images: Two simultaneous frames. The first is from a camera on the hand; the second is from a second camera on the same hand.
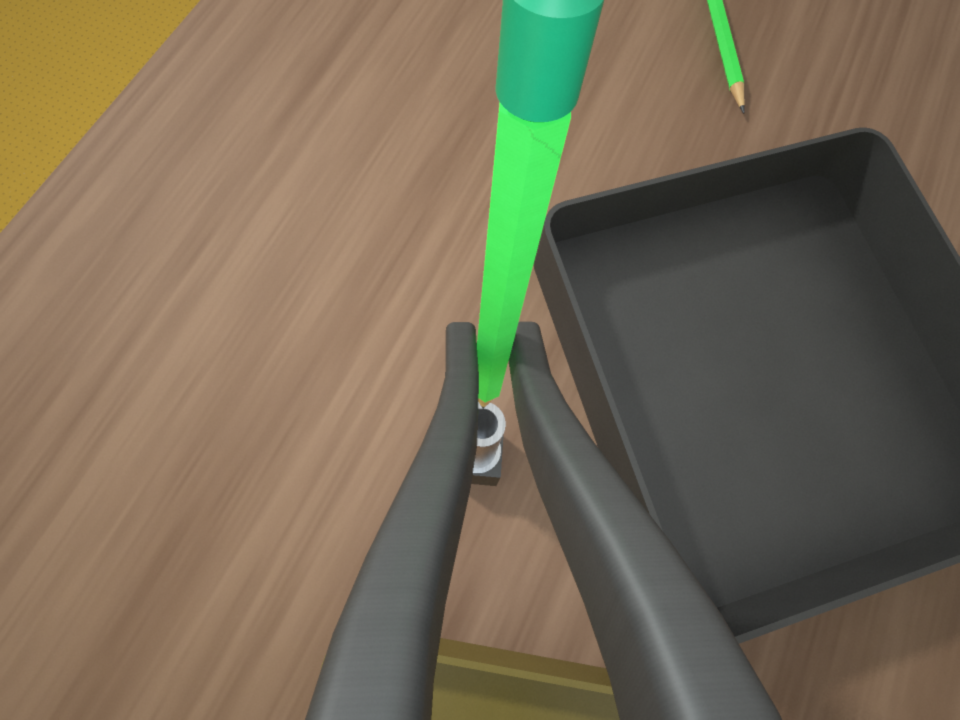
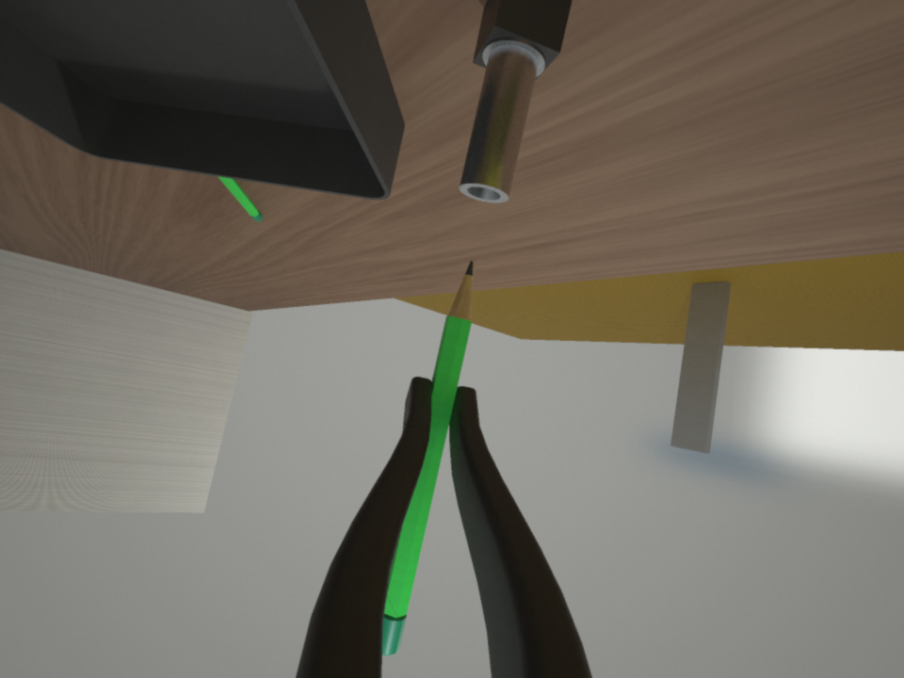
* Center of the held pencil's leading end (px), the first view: (483, 407)
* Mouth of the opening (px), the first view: (482, 423)
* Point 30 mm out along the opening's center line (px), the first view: (487, 396)
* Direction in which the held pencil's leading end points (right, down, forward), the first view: [-0.04, 0.37, 0.93]
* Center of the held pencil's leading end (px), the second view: (471, 261)
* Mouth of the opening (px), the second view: (483, 193)
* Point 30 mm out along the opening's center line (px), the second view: (462, 287)
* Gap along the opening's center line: 21.4 mm
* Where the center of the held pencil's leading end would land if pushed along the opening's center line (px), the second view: (487, 193)
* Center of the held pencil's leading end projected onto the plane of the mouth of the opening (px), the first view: (479, 425)
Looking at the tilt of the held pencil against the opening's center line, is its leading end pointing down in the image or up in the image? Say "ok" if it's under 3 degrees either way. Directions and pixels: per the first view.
ok
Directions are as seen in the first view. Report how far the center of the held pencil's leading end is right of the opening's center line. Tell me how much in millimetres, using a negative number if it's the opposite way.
-0.9
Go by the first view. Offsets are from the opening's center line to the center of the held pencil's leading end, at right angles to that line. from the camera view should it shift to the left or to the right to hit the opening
to the right
